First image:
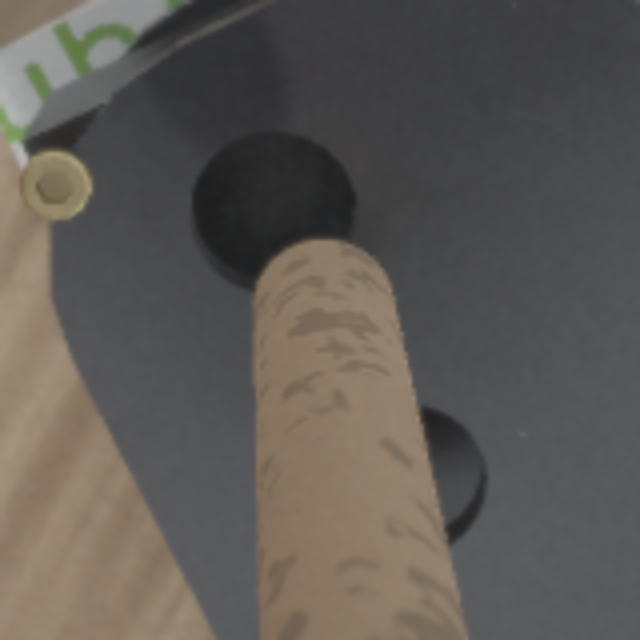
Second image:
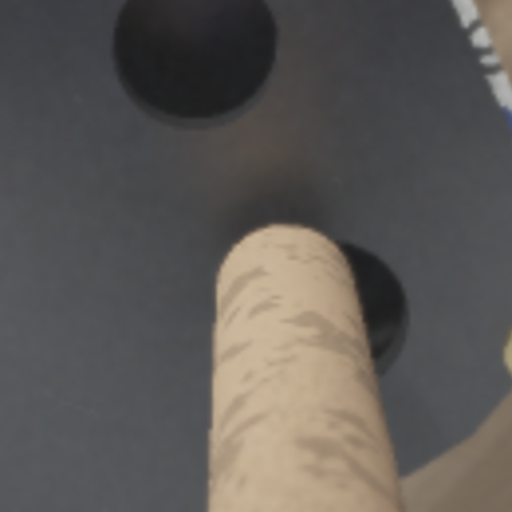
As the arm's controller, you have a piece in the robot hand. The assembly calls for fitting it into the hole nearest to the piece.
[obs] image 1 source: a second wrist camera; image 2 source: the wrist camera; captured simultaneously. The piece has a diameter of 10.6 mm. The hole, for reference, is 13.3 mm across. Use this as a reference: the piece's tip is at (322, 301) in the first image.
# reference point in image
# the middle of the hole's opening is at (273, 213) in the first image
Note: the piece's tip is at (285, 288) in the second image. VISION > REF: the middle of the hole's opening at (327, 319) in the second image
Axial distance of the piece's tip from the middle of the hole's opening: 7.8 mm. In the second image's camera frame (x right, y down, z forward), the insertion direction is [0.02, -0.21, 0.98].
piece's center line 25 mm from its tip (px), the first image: (337, 425)
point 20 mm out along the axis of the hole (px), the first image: (273, 281)
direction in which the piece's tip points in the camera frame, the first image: [0.01, -0.25, 0.97]
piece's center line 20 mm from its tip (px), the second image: (292, 361)
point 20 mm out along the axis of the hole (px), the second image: (342, 404)
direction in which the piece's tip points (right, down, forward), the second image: [0.04, -0.17, 0.99]
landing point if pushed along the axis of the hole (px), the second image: (281, 260)
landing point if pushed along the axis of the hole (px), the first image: (320, 273)
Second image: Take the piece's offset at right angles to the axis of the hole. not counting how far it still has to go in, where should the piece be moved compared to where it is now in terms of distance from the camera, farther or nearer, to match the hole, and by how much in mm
farther, 5 mm
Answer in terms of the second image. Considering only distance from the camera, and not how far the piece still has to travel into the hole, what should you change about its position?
Move it farther from the camera
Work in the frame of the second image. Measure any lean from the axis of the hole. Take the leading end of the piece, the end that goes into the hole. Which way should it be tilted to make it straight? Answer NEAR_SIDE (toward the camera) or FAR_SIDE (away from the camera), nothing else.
NEAR_SIDE
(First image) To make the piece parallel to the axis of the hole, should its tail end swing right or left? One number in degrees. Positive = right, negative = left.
-0.8
